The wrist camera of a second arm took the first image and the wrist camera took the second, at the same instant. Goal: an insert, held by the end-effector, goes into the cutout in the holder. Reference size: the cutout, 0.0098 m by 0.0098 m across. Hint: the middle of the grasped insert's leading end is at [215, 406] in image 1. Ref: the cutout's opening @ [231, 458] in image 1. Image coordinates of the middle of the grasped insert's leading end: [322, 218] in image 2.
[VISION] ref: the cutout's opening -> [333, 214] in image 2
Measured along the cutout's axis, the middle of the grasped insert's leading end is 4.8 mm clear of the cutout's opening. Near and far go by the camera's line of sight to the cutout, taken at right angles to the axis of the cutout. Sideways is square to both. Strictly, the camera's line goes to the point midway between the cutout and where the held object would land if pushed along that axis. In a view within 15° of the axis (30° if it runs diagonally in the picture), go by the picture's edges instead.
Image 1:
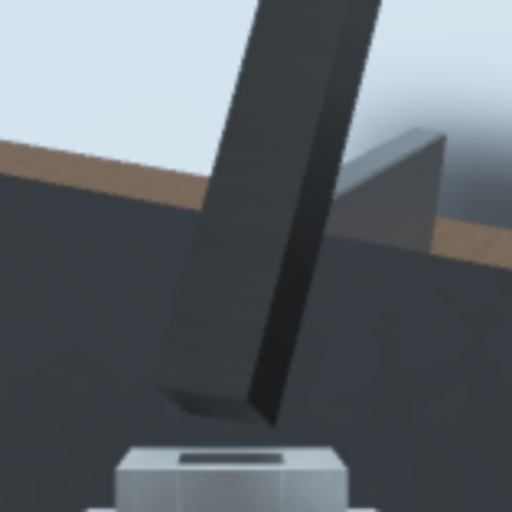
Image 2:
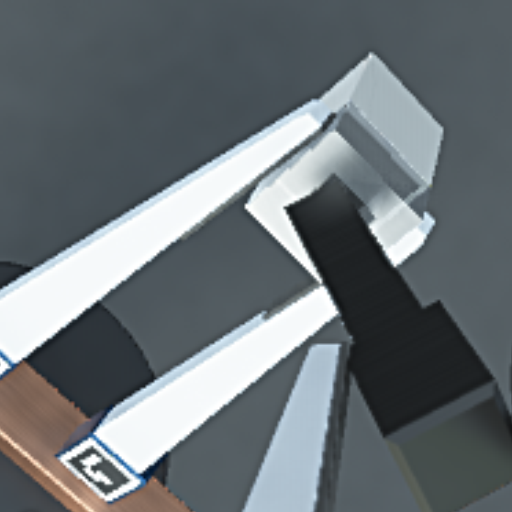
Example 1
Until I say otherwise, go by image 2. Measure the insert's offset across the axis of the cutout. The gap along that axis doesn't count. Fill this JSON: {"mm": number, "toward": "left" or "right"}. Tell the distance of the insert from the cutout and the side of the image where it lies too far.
{"mm": 1.3, "toward": "left"}
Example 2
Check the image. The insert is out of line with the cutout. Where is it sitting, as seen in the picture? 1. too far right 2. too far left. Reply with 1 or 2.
2
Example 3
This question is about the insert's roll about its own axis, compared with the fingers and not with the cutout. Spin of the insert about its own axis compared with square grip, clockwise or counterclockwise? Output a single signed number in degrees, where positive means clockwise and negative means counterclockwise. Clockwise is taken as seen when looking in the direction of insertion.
-23
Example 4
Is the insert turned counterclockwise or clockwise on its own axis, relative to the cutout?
Clockwise
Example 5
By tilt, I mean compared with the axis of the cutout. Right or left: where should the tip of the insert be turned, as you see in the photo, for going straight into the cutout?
right
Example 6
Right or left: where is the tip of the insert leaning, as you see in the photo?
left
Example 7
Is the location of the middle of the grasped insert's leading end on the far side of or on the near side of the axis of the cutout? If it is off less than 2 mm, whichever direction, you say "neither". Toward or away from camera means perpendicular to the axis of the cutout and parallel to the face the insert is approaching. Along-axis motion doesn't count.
neither
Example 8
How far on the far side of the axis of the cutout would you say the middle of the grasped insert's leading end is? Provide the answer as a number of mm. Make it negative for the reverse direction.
-0.8
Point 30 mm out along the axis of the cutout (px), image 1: [231, 135]
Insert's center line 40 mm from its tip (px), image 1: [314, 28]
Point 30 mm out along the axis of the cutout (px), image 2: [299, 297]
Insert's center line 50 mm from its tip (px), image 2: [412, 371]
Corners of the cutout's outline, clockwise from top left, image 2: [290, 211], [334, 173], [377, 217], [332, 254]
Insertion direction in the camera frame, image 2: [0.07, -0.40, 0.91]
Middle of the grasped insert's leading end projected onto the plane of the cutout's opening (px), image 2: [327, 207]
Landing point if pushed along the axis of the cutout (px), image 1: [215, 458]
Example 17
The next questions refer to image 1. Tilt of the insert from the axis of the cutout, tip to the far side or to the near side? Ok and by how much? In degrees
Near side, 16°
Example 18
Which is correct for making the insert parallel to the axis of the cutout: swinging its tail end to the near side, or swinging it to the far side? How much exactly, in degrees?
Near side, 16°
